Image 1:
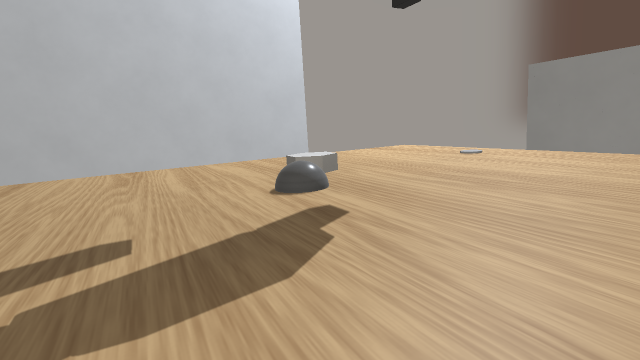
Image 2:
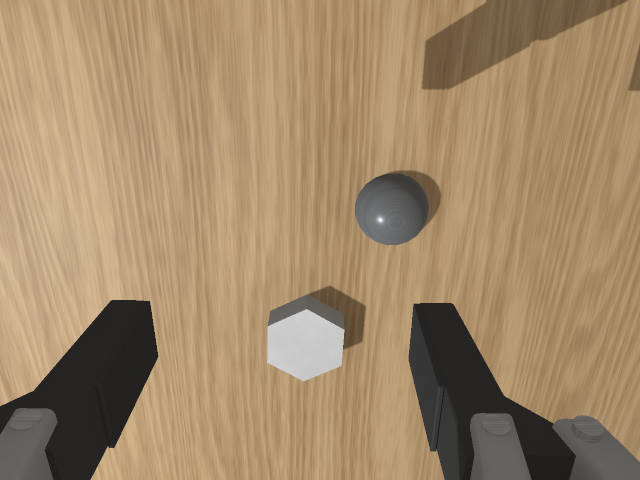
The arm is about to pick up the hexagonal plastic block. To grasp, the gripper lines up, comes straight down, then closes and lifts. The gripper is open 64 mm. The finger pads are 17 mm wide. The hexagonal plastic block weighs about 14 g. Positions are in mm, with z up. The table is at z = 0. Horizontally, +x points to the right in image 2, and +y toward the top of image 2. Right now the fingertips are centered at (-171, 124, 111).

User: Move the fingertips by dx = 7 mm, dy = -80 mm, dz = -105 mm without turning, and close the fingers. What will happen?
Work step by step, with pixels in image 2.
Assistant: Open fingertips: (254, 344) and (381, 345)
Their height above the table: 6 mm
Way in: clear.
The fingers overlap it by 8 mm from their tips.
Width at the pads: 36 mm
Once gripped, the pads press on it head-on.
Weight: about 14 g
Center of mass: (305, 338), 5 mm horizontally from the middle of where it's gripped
The pads can hold that.
Answer: It's held firmly, and lifts cleanly.

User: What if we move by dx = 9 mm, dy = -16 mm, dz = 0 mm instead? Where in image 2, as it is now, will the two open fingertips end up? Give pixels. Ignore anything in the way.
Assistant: (195, 379) and (438, 382)

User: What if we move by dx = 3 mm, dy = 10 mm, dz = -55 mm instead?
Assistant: (207, 212) and (396, 214)

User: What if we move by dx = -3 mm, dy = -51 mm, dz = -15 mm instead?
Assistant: (181, 435) and (382, 437)

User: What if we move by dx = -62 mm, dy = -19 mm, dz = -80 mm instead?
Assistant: (69, 256) and (225, 258)

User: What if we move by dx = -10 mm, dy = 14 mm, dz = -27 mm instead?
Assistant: (143, 234) and (365, 236)

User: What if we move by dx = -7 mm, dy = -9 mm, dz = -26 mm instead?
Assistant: (163, 306) and (373, 308)

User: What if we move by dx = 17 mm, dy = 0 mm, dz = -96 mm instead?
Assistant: (263, 199) and (415, 200)

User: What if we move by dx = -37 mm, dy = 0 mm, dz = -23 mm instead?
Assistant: (53, 284) and (272, 286)
